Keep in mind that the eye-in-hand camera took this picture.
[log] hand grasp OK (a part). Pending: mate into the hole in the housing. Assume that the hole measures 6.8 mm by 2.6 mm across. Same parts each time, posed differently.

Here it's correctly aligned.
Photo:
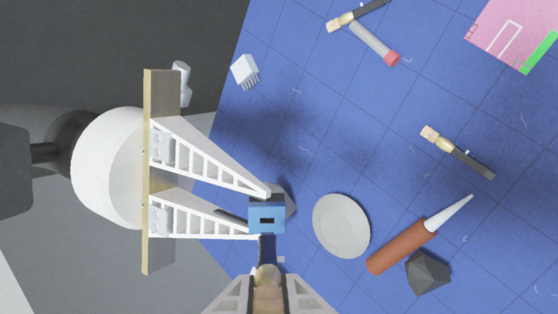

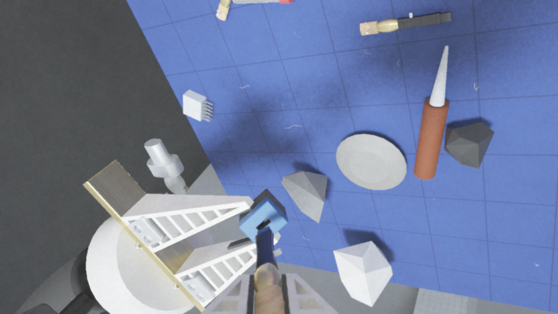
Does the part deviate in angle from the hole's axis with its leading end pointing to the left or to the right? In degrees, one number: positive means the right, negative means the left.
0
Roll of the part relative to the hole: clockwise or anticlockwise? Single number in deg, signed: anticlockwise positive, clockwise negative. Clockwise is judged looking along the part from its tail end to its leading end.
-17
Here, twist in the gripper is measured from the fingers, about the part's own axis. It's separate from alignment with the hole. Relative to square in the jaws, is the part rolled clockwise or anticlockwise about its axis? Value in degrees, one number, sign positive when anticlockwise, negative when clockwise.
25
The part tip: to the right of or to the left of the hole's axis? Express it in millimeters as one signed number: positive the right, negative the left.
0
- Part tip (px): (263, 230)
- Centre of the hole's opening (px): (263, 224)
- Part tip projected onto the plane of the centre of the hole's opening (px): (263, 224)
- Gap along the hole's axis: 7 mm

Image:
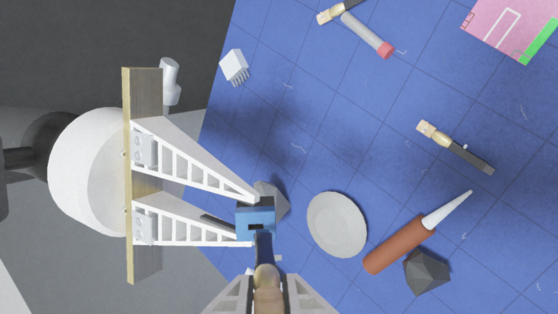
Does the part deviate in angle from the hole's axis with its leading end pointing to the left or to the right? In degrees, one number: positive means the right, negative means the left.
-2
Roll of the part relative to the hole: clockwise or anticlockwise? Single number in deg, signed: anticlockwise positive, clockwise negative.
-1
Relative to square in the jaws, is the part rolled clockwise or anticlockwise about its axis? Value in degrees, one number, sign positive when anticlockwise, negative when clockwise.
0
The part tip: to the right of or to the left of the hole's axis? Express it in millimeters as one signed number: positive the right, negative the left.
3
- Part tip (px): (262, 230)
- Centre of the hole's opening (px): (255, 227)
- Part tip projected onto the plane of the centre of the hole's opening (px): (262, 226)
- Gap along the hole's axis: 5 mm

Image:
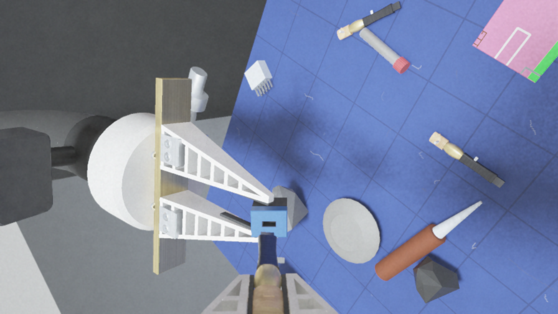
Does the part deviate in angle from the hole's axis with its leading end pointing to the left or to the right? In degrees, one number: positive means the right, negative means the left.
-3
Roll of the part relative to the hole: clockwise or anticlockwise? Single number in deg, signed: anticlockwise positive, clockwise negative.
-5
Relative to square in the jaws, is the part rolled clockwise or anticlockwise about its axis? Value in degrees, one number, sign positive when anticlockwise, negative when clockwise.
-5
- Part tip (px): (267, 233)
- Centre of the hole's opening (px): (269, 224)
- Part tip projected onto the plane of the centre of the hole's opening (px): (269, 216)
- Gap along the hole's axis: 24 mm

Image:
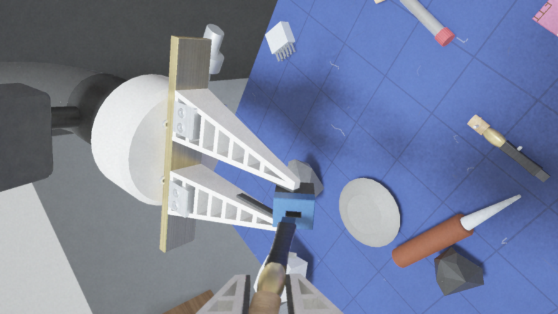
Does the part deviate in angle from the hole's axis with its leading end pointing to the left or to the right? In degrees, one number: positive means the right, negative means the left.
6
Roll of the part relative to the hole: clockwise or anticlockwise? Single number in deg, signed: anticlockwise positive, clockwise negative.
-1
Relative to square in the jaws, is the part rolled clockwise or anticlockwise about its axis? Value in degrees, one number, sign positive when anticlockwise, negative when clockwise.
-3
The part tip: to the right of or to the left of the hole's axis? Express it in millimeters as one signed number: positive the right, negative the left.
-2
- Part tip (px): (288, 218)
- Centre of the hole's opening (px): (293, 214)
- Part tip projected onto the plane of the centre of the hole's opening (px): (289, 216)
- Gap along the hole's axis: 3 mm

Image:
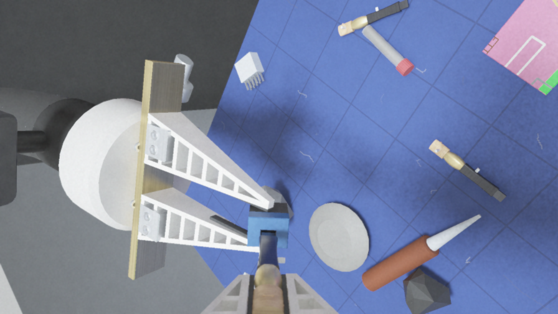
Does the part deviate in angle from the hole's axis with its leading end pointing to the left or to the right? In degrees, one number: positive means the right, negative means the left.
0
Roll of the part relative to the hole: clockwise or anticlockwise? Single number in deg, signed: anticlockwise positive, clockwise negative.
0
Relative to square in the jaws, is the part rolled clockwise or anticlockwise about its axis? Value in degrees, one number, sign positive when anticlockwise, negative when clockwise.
-4
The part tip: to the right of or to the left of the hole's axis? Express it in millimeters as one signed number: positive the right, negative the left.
0
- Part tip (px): (268, 234)
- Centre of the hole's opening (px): (268, 233)
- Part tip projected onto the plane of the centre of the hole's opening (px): (268, 233)
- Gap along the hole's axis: 2 mm
